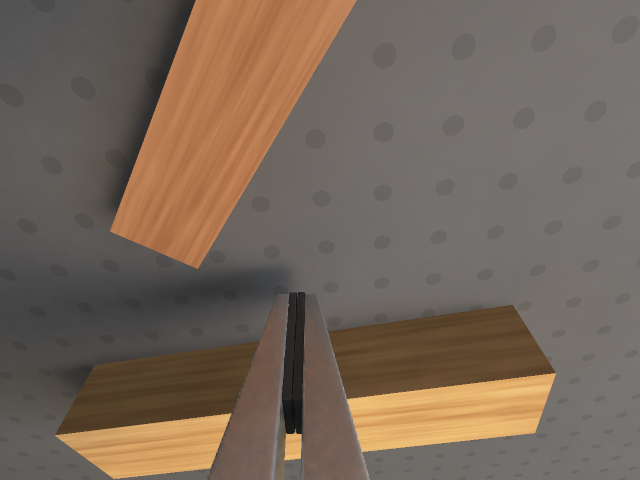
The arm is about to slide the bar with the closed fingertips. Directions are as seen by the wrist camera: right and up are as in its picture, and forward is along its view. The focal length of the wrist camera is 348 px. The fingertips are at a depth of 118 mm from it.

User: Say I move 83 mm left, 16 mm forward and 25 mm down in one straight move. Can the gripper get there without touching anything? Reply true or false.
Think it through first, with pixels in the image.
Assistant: Path of the gripper's tip: [298, 310] to [84, 365]
Height above the table: 15 mm to 15 mm
Nothing is in the way.
Answer: true

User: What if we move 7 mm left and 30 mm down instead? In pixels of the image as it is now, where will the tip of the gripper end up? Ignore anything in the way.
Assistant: [276, 398]

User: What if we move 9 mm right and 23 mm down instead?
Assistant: [323, 379]

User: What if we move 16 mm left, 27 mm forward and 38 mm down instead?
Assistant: [262, 389]

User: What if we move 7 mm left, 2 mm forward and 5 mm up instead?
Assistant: [279, 292]
